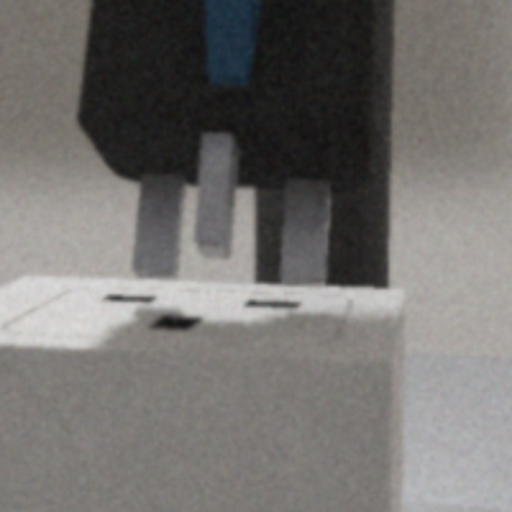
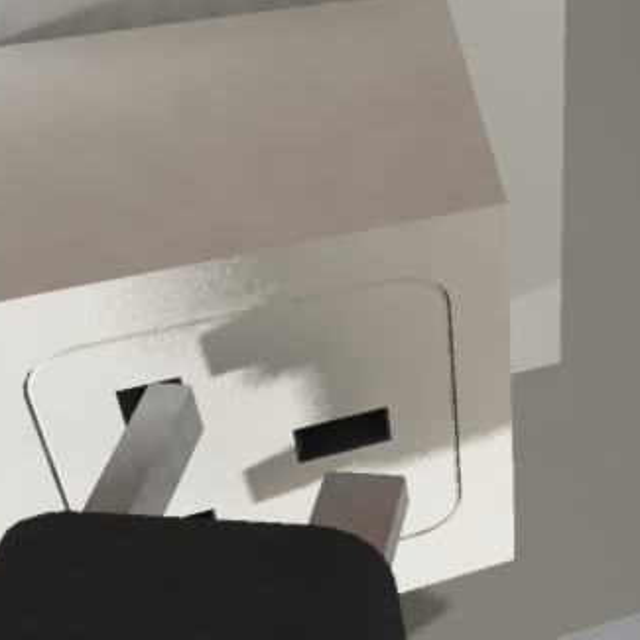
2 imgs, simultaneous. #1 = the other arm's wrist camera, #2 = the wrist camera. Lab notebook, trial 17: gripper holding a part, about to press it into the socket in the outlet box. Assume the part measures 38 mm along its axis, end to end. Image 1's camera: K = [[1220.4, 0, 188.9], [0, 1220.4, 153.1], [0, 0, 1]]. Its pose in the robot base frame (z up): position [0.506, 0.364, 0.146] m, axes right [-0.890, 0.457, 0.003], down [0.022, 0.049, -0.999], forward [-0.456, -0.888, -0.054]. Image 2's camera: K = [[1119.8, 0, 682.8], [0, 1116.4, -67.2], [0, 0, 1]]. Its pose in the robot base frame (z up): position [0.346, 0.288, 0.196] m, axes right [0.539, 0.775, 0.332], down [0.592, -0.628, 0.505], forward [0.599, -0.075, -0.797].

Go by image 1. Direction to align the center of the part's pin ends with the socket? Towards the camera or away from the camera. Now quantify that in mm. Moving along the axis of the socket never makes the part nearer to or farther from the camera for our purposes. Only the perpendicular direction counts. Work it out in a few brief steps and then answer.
Image 1: leading end at (219, 265), socket at (187, 312)
Image 2: leading end at (294, 478), socket at (270, 453)
Let g be the gap along the axis, d the offset away from image 1's camera, and s the offset to the right in image 1
s ≈ 4.5 mm
In image 1 it looks 6.5 mm out along the axis: 0.98 g + 0.18 d = 6.5
In image 2 it looks 2.2 mm across the axis (right is positive): -0.96 d - 0.28 s = 2.2
Solving: g = 7.3 mm, d = -3.6 mm
Answer: Away, 3.6 mm
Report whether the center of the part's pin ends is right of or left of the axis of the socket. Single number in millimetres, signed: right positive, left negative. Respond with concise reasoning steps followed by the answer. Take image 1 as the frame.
Leading end at (219, 265), socket at (187, 312)
Gap along the axis ≈ 7.3 mm
Pushed straight in, it lands at (219, 317)
Its miss has a component of 32.1 px right
Scale that way ≈ 7.07 px/mm
Offset = 32.1 / 7.07 = 4.5 mm
Answer: 4.5
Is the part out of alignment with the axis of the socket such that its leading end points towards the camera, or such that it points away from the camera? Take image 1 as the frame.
Towards
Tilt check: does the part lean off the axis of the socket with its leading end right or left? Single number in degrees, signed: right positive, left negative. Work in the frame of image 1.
-4
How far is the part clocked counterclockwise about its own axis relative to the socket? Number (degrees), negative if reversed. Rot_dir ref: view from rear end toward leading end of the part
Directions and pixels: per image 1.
2
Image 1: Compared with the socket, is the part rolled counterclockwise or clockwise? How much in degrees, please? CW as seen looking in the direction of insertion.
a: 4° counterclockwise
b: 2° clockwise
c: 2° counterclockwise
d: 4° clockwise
c
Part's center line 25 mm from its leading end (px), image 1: (232, 98)
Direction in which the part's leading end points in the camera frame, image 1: [-0.09, 0.95, -0.31]
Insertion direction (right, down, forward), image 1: [0.00, 1.00, 0.05]
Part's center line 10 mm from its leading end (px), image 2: (258, 578)
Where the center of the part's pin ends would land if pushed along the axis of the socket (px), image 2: (290, 416)
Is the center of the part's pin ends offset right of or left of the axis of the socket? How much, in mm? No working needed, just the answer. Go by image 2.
Right, 2.2 mm
